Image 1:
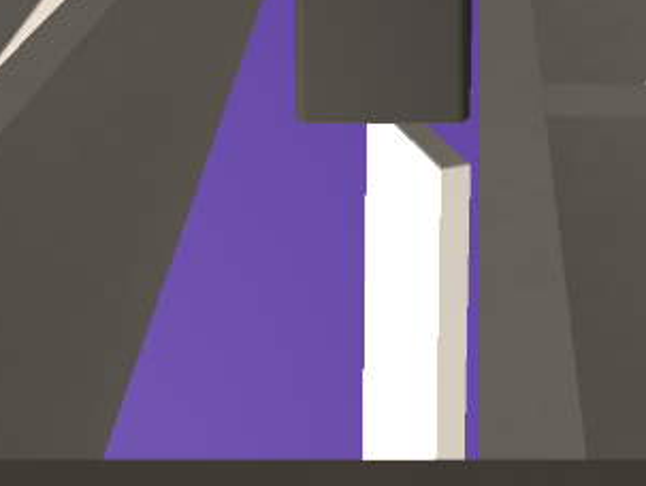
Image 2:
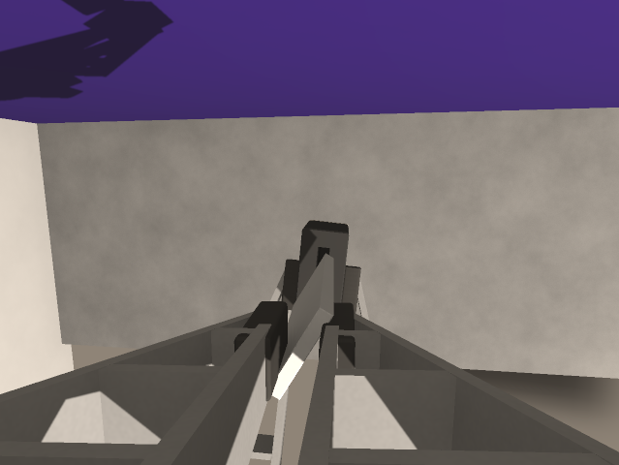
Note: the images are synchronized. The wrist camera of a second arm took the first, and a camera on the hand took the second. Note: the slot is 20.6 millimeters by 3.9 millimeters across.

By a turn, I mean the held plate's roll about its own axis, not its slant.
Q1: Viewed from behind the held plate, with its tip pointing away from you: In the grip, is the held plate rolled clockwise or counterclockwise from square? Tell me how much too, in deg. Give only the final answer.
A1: Clockwise, 31°
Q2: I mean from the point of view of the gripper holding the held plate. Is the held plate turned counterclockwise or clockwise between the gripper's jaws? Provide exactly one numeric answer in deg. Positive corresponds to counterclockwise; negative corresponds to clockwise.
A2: -31
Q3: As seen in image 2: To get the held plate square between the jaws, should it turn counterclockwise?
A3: Yes
